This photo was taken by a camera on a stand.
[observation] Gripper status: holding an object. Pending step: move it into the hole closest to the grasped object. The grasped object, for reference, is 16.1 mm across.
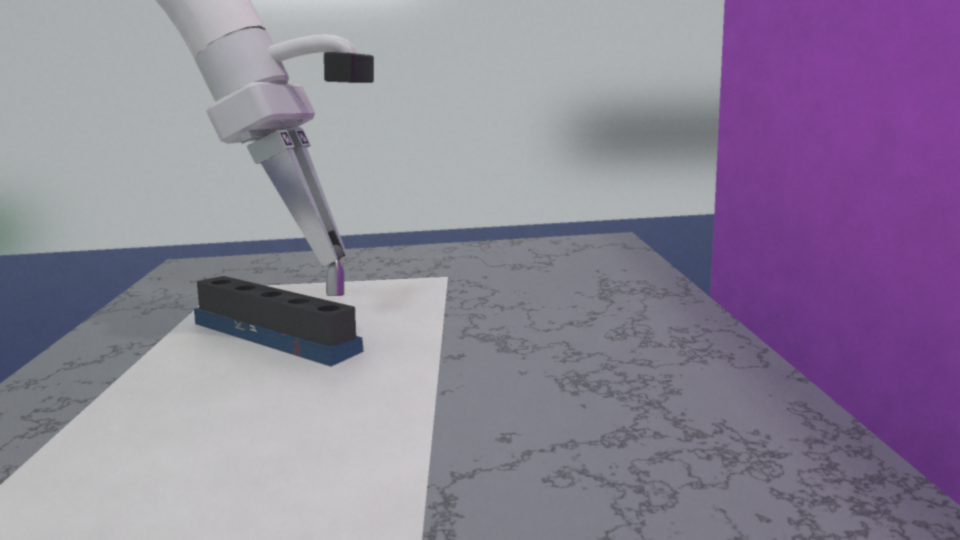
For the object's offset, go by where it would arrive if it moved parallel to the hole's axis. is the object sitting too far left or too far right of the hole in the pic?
too far right
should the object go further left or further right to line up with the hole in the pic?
further left
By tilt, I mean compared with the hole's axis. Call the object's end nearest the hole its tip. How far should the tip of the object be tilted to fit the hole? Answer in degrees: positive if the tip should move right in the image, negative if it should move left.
+2°
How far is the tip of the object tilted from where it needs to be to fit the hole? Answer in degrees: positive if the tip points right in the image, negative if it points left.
-2°
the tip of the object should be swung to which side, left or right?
right
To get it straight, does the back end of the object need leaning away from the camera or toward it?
Toward the camera
